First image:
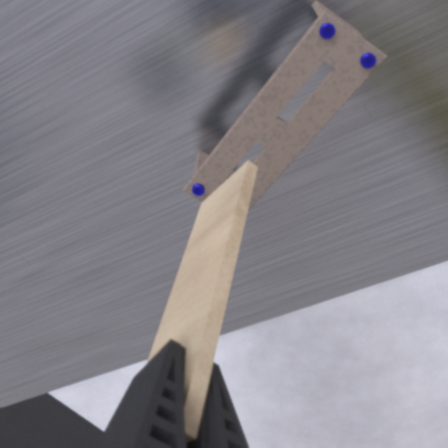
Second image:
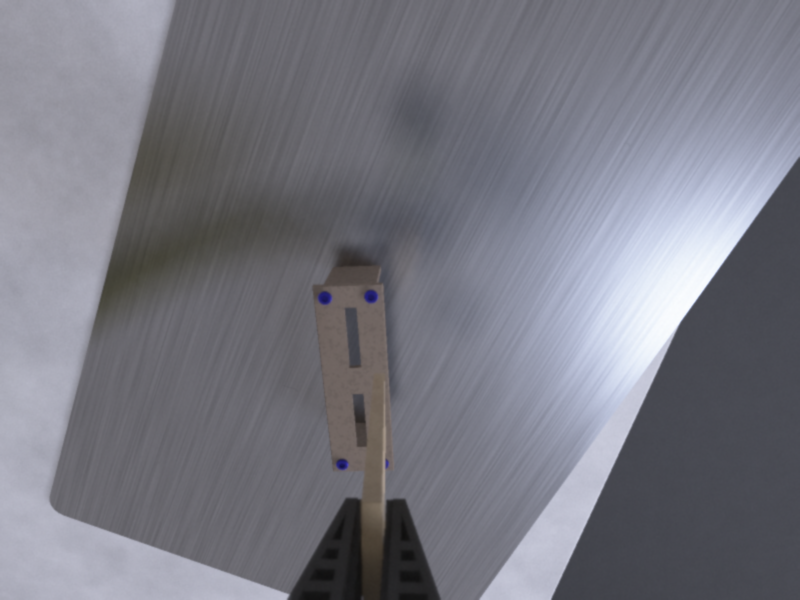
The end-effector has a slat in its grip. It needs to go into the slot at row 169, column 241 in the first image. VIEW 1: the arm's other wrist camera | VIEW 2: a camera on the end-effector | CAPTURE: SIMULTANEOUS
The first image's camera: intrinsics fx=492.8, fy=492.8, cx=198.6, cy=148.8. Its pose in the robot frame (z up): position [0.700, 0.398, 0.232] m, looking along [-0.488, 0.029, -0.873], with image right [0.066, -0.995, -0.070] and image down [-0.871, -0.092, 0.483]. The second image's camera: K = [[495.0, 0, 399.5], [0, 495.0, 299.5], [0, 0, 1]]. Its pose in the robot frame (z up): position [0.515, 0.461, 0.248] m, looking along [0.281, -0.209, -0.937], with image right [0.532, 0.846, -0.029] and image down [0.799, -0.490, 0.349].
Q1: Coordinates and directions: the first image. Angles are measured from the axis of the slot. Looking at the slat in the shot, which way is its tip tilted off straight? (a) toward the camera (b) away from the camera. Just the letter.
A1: a
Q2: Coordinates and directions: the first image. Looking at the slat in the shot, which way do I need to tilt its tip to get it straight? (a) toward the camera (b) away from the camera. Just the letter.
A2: b
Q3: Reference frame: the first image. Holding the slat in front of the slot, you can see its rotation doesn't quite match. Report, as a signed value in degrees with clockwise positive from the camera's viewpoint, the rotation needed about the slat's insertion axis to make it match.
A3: -2.5 degrees
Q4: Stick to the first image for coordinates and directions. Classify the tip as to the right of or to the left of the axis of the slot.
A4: left
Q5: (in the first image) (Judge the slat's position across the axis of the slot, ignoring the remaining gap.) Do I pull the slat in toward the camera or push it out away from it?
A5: Push it out away from the camera, 18.3 mm.
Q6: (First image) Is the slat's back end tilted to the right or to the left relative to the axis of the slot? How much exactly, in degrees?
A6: left, 9.7°
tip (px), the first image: [228, 185]
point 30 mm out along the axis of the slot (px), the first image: [242, 207]
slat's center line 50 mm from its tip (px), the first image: [196, 296]
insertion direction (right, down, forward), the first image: [0.07, -0.48, 0.87]
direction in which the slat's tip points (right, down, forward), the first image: [0.23, -0.59, 0.78]
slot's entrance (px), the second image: [352, 338]
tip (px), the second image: [379, 409]
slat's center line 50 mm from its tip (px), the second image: [376, 470]
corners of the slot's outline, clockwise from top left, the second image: [343, 307], [356, 307], [361, 367], [349, 367]
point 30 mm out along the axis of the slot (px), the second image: [344, 368]
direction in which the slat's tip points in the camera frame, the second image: [-0.02, -0.15, 0.99]
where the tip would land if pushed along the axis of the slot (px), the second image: [385, 360]
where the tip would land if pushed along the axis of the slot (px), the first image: [230, 133]
